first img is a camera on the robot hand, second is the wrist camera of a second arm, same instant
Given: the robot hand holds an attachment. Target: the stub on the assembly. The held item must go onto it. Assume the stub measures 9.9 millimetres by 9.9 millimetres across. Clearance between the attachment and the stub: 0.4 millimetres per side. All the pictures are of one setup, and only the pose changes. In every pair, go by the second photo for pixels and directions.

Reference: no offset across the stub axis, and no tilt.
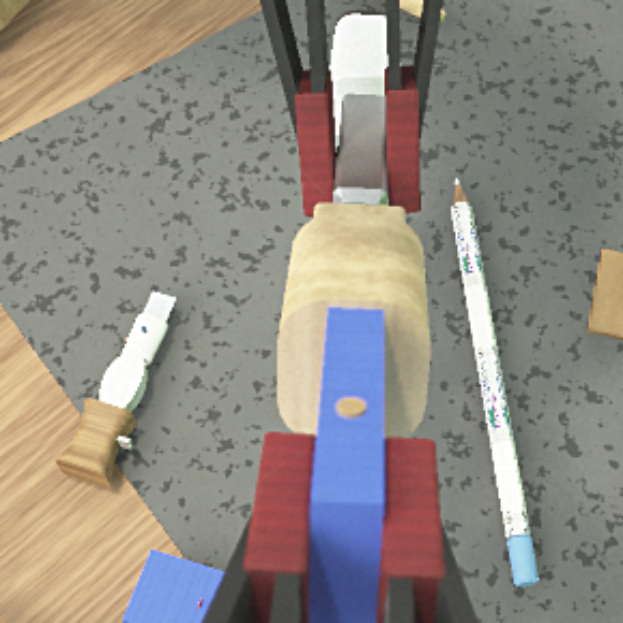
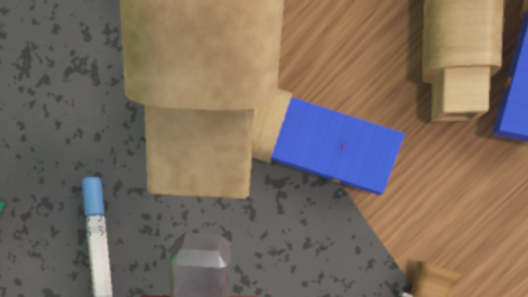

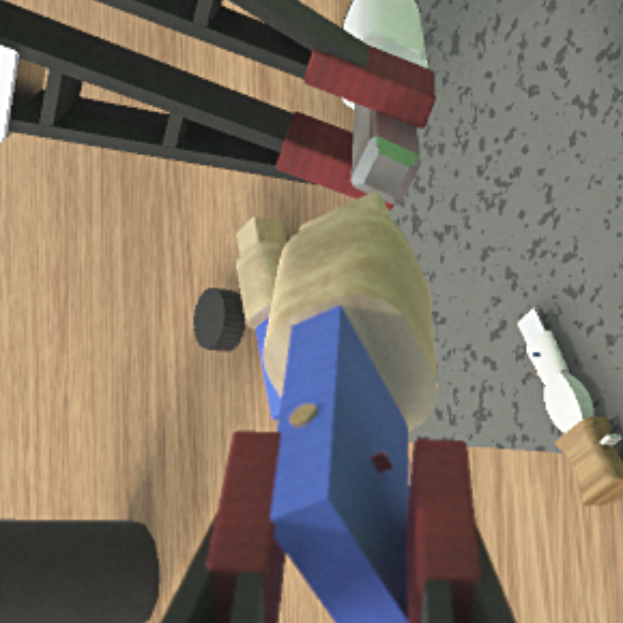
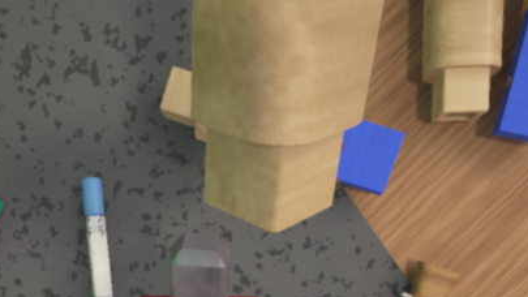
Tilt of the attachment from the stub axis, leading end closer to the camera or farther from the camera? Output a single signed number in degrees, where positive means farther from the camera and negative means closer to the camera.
0
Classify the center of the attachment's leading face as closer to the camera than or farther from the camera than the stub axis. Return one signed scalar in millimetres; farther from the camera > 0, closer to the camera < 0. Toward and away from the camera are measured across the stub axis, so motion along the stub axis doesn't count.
-0.7
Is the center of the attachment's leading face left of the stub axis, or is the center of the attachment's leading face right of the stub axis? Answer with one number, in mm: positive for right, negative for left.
10.8
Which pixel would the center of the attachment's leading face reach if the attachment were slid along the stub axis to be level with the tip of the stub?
(264, 246)

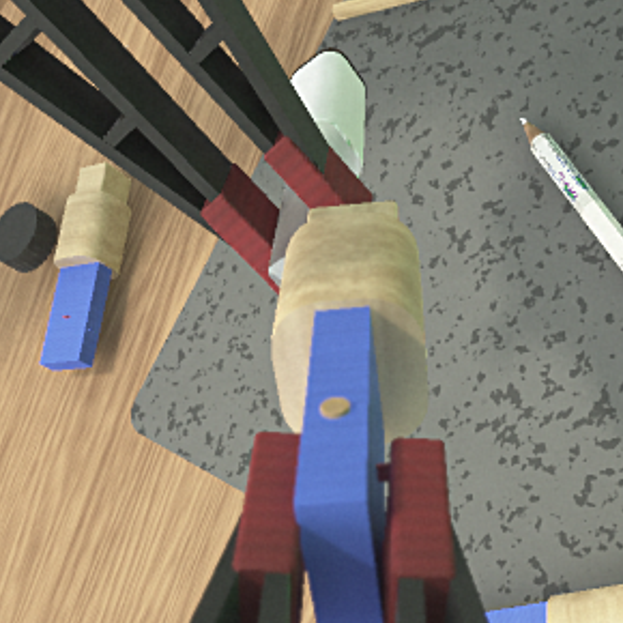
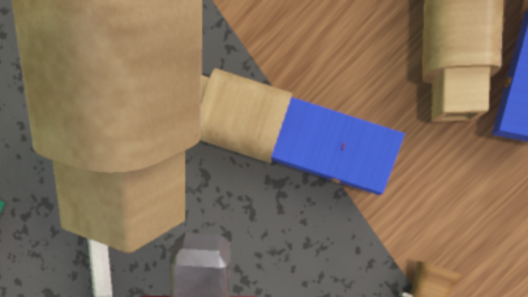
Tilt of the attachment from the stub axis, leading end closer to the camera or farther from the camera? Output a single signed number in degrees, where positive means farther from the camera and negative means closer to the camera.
0
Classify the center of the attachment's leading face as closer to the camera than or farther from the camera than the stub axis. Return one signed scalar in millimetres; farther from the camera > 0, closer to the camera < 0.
1.2
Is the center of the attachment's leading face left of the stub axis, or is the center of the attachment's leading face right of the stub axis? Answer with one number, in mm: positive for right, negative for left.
-12.8
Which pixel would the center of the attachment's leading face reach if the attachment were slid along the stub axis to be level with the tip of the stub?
(125, 239)

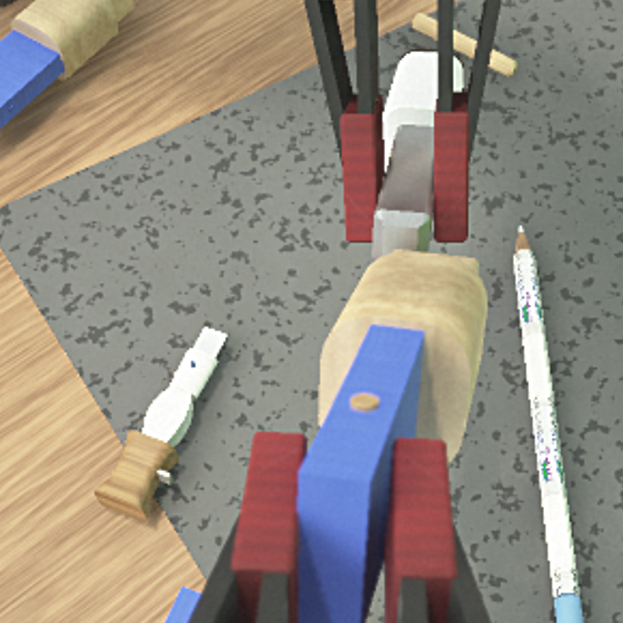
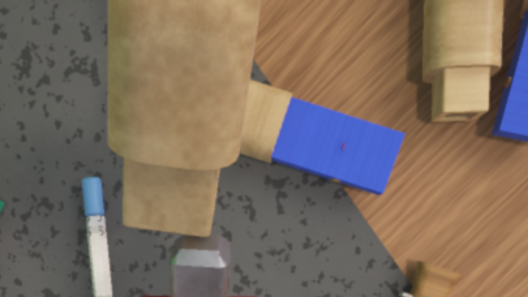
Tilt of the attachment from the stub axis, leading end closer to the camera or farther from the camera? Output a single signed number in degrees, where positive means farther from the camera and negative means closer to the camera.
4
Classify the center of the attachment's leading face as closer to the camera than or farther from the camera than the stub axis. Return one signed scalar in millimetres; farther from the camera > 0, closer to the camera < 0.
9.2
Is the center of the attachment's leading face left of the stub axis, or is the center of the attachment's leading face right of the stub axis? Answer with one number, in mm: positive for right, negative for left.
-5.2
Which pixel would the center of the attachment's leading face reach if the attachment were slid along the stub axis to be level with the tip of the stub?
(171, 217)

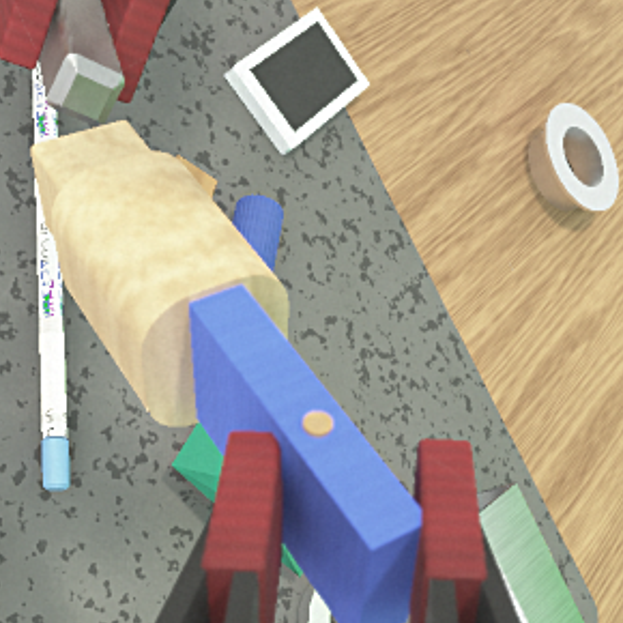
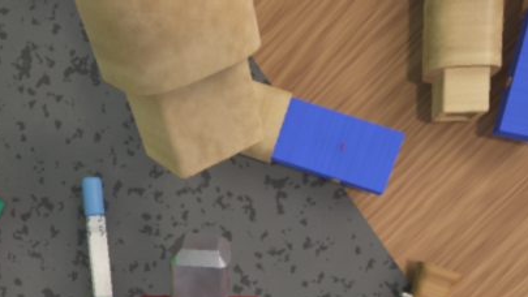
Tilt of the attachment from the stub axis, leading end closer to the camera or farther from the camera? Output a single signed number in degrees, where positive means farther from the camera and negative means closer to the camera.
4
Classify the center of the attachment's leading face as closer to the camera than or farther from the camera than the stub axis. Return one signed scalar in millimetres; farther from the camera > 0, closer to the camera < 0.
5.2
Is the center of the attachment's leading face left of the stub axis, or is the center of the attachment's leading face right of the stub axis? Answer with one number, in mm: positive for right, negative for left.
0.3
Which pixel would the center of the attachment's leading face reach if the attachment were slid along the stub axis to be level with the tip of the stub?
(202, 227)

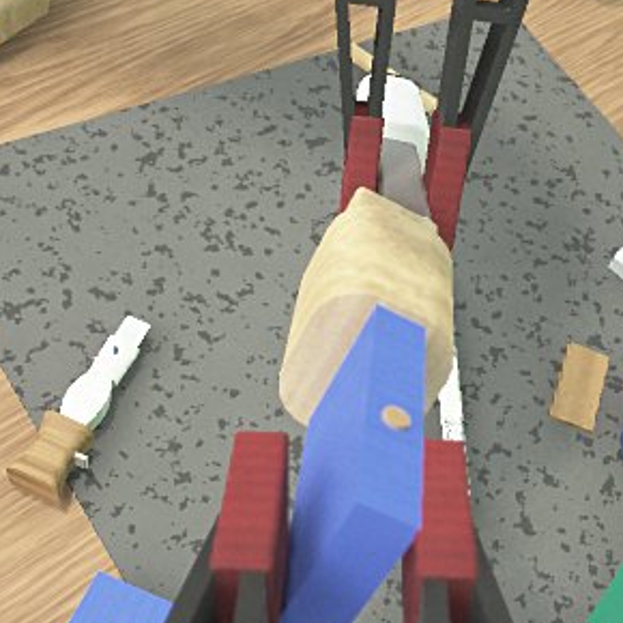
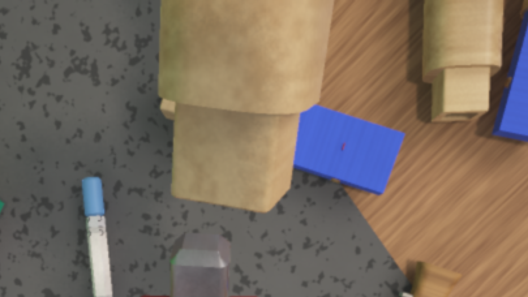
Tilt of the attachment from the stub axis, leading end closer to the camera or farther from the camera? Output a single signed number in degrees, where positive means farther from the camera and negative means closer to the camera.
-7
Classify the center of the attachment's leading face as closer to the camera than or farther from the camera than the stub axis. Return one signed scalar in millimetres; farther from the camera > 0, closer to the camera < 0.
-3.0
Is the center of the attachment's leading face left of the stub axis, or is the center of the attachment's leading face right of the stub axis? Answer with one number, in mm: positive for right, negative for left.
4.9
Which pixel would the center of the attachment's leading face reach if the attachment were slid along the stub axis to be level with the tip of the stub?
(230, 250)
